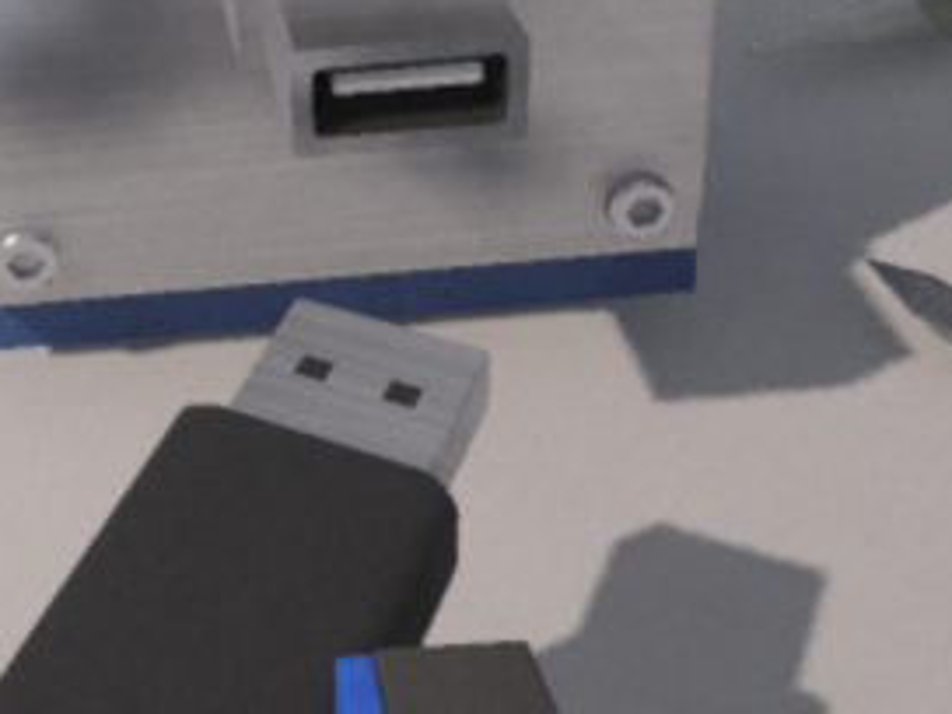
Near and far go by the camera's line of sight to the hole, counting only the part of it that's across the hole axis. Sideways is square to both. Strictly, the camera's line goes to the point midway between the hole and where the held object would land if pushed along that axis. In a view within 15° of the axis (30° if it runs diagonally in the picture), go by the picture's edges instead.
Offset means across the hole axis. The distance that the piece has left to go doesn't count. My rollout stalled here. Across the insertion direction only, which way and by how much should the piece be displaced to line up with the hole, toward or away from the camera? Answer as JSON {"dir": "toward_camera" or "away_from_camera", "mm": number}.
{"dir": "toward_camera", "mm": 7}
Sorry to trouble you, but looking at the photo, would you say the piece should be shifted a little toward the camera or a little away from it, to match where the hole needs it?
toward
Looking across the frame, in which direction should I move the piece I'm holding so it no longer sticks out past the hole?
To the right.
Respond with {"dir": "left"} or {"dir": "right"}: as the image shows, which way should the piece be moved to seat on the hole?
{"dir": "right"}
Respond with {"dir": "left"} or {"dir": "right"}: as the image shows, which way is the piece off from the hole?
{"dir": "left"}
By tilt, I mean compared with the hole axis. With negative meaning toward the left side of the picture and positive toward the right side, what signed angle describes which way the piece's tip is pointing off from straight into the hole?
+30°
